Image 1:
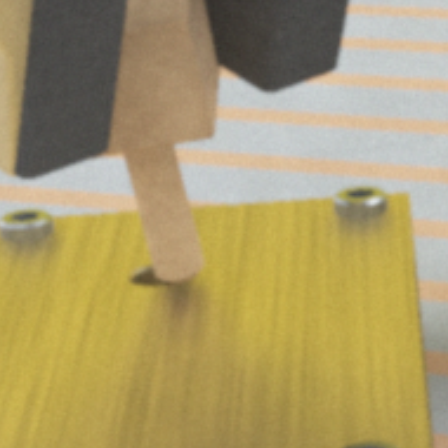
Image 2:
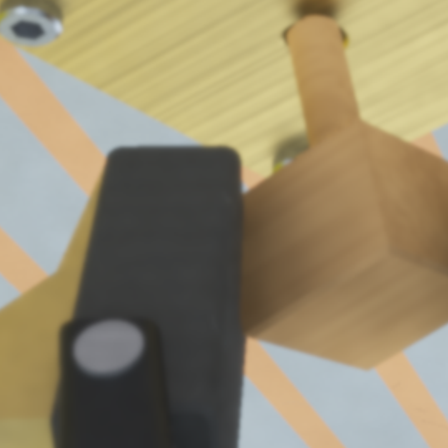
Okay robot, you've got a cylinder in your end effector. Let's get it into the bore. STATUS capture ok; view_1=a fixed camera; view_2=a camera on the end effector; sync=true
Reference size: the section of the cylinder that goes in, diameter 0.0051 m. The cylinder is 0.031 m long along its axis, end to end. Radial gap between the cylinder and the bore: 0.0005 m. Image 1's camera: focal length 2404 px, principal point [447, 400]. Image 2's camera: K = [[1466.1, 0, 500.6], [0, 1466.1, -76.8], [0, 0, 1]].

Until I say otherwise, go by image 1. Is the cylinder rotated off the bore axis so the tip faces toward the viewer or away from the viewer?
away
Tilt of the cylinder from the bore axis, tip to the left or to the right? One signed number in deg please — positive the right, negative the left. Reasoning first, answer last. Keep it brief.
Tip at [181, 274]
20 mm back along its center line: [135, 99]
If it were straight, that would be at [161, 84]
The difference has a component of 27.4 px to the left
At about 10.24 px/mm, that's 27.4 / 10.24 = 2.7 mm
Its rear end leans asin(2.7 / 20) = 8° that way, so its tip points to the right
Answer: +8
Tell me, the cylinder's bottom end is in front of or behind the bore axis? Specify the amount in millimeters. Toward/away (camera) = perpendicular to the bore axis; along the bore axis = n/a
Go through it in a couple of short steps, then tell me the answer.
Image 1: tip at [181, 274], bore at [159, 274]
Image 2: tip at [311, 26], bore at [314, 40]
Let g be the gap along the axis, d the offset away from image 1's camera, and s the offset to the right in image 1
s ≈ 2.2 mm
In image 1 it looks -0.3 mm out along the axis: 0.94 g + 0.33 d = -0.3
In image 2 it looks -0.3 mm across the axis (right is positive): -0.65 d - 0.76 s = -0.3
Solving: g = 0.4 mm, d = -2.1 mm
Answer: in front, 2.1 mm
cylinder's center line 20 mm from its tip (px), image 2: [352, 204]
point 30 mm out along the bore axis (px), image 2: [308, 328]
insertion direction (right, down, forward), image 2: [-0.06, -0.77, 0.64]
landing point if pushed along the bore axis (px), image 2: [311, 22]
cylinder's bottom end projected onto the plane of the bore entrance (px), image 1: [182, 279]
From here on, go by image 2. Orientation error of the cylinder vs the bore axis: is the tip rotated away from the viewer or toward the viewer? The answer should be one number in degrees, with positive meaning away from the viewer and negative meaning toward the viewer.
+1
